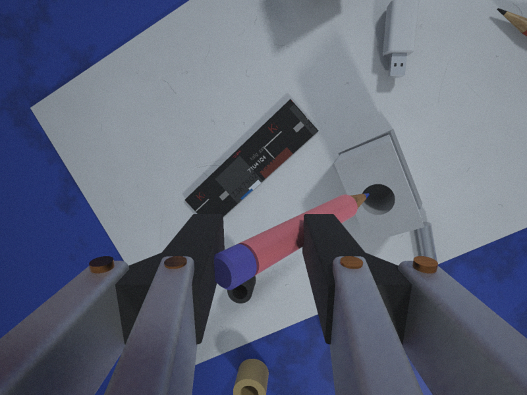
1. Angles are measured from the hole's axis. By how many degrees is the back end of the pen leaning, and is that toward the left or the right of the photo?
21°, toward the left.
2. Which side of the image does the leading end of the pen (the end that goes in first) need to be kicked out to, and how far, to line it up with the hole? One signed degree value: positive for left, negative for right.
21°
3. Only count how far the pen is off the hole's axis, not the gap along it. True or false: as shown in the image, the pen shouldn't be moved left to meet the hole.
True
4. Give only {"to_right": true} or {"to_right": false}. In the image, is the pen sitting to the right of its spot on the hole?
{"to_right": false}
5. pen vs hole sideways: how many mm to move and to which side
4.6 mm, right
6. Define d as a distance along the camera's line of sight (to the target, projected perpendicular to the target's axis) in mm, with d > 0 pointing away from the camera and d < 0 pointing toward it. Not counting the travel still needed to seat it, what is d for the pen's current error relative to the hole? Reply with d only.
-8.4
